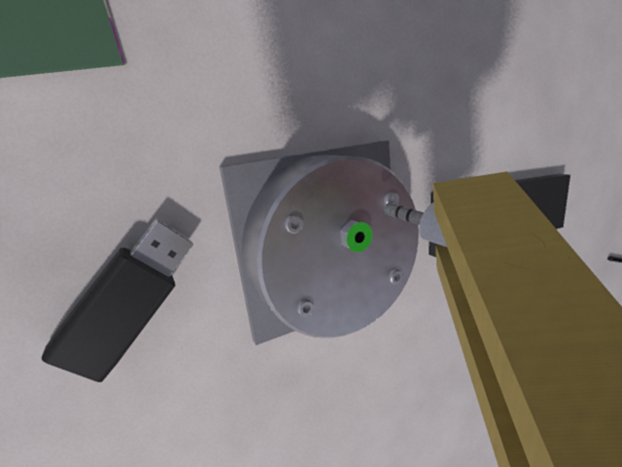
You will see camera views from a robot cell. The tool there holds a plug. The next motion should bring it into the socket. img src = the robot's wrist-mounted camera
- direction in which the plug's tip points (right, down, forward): [-0.68, -0.31, 0.66]
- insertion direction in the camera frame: [-0.45, -0.22, 0.87]
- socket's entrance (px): (359, 237)
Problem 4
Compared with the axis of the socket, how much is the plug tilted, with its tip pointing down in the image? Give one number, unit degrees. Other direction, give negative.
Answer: -1.5
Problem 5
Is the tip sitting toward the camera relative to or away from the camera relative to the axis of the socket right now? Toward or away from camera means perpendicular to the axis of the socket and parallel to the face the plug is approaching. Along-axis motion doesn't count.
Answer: away
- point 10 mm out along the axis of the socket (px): (379, 245)
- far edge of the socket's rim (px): (364, 238)
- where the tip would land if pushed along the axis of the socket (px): (374, 205)
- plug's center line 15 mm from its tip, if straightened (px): (423, 216)
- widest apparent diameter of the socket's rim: 12 px
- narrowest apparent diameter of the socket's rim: 10 px
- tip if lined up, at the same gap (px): (371, 241)
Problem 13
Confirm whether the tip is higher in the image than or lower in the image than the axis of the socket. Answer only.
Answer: higher
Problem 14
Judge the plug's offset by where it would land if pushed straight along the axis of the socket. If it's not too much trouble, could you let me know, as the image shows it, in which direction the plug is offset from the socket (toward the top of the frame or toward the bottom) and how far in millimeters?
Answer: Toward the top of the frame, 10.6 mm
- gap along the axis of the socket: 6.0 mm
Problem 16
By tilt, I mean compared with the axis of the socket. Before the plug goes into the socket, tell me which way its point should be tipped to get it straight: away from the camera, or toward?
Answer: Away
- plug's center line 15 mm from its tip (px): (433, 222)
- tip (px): (386, 207)
